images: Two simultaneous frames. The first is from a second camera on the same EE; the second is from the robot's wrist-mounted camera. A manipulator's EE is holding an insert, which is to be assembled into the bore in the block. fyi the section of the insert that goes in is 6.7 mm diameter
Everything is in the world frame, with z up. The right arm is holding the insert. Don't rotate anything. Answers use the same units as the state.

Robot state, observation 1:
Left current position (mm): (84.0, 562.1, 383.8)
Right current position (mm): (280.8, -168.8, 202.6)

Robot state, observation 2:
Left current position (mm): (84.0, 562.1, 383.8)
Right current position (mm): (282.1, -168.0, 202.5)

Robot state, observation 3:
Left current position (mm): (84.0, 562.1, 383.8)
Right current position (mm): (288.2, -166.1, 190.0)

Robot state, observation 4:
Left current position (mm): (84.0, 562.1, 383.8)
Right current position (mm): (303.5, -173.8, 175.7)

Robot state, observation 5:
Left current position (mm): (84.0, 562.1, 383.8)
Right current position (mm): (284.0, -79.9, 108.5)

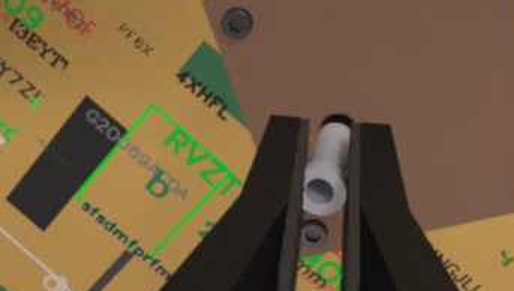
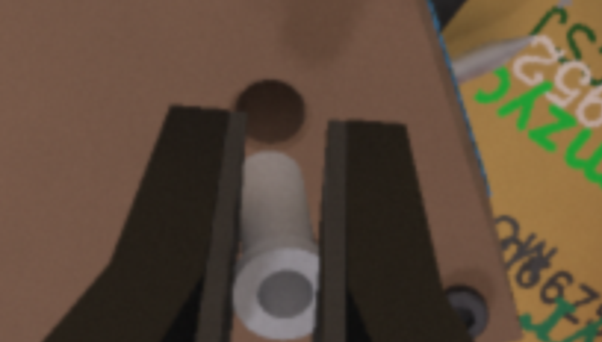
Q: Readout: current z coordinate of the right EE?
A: 108.5 mm

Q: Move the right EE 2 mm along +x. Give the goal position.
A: (286.0, -79.9, 108.5)
